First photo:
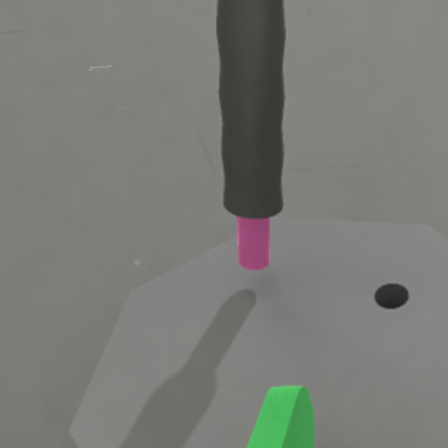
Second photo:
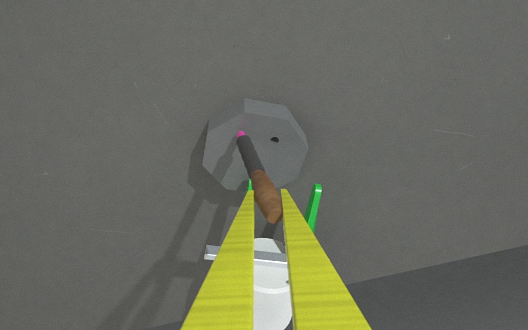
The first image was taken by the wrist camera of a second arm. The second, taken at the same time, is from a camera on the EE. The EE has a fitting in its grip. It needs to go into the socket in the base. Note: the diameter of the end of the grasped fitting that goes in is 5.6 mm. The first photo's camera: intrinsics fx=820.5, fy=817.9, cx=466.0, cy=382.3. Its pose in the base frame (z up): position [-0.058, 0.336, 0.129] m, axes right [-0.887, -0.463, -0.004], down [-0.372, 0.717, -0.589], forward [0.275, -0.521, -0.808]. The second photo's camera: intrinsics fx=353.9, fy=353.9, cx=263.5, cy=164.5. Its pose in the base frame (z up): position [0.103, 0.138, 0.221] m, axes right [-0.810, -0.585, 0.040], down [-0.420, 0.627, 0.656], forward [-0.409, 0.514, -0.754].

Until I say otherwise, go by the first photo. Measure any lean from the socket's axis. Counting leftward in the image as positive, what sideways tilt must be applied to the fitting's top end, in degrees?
12°
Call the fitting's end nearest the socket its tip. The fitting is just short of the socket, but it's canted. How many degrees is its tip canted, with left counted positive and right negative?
+12°
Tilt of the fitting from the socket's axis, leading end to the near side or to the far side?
Near side
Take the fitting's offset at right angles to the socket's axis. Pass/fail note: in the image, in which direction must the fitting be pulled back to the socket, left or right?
Right
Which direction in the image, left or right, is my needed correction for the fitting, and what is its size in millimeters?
Right, 22.9 mm
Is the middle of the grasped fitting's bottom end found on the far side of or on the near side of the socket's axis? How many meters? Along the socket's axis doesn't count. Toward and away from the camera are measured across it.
0.0112 m to the far side
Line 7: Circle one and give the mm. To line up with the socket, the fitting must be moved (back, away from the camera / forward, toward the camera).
Forward, toward the camera, 11.2 mm
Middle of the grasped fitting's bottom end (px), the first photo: (254,262)
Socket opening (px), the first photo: (391,296)
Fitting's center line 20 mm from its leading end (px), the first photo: (252,161)
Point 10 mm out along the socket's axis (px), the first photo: (387,256)
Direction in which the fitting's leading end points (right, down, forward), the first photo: [-0.16, 0.74, 0.66]
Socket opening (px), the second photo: (274,140)
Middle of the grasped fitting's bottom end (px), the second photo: (240,134)
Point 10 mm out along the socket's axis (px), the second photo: (275,149)
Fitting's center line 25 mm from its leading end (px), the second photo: (247,150)
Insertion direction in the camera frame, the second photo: [-0.04, -0.66, 0.75]
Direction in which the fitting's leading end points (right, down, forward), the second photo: [-0.23, -0.49, 0.84]
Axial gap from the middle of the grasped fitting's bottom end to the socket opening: 0.0036 m
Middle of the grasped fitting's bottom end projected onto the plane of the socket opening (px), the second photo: (240,131)
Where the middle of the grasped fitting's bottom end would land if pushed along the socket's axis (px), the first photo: (258,275)
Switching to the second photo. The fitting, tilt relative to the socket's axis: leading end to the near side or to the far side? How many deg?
11° to the far side
